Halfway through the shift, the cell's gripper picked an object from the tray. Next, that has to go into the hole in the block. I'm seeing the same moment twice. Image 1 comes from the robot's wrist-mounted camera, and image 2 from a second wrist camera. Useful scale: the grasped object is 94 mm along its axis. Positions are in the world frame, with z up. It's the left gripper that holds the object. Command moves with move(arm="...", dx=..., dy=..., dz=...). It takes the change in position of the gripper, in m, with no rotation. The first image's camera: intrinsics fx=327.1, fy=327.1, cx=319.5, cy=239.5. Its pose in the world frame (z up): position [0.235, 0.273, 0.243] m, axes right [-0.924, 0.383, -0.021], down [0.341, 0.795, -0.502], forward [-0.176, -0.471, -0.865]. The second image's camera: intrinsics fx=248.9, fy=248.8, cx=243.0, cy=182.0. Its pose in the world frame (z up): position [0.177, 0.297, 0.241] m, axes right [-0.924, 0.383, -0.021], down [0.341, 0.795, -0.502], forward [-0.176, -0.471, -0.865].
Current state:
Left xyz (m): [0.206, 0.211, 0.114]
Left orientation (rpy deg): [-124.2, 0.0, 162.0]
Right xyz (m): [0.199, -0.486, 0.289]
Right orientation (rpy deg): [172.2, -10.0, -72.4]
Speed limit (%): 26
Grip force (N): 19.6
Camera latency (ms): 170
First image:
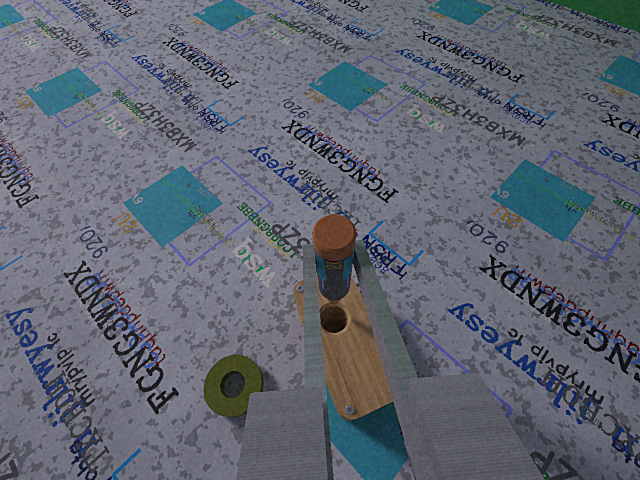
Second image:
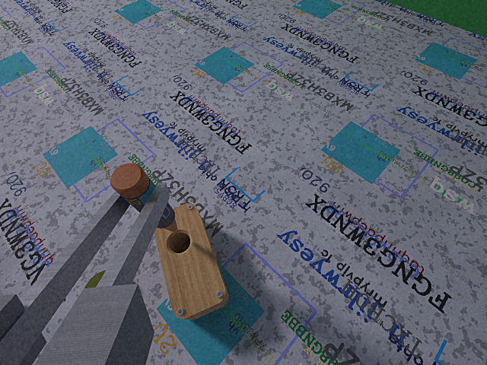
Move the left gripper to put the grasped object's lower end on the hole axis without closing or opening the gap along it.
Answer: move(arm="left", dx=0.002, dy=0.005, dz=0.000)
